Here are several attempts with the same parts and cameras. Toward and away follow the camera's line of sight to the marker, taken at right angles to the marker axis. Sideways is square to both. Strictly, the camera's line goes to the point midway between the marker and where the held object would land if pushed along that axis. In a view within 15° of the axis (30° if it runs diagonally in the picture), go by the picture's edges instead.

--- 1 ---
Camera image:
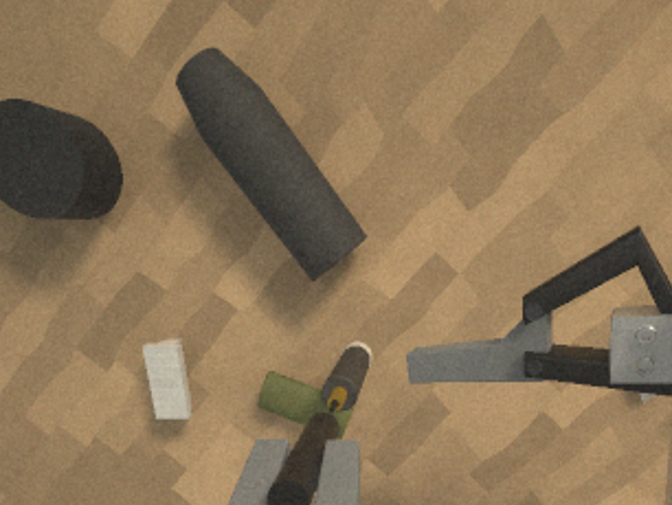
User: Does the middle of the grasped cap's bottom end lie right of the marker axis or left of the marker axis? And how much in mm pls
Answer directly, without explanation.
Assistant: 0.0 mm

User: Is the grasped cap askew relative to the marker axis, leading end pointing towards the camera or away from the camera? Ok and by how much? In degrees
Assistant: 0°

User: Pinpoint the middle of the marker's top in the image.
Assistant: (331, 410)

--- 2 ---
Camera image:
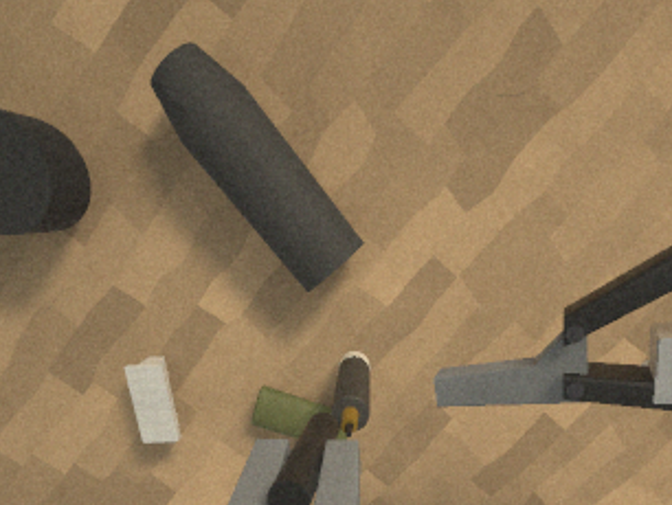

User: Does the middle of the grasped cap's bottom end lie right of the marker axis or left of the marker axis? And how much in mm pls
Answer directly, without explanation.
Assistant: 8.4 mm left

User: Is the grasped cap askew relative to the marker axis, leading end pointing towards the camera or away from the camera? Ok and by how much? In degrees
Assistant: 1° away

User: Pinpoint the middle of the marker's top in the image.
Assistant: (348, 434)

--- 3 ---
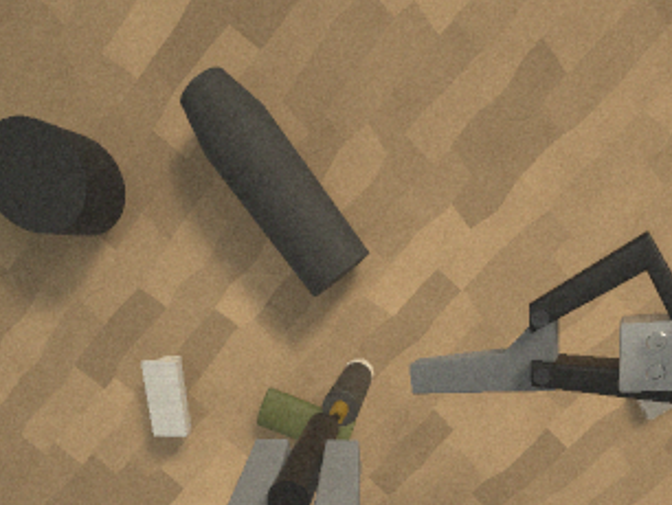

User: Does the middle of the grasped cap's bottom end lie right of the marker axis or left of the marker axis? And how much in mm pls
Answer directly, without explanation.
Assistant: 2.0 mm left

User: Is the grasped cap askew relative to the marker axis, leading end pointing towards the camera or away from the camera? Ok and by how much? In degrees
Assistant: 2° towards

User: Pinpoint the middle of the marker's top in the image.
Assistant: (332, 423)
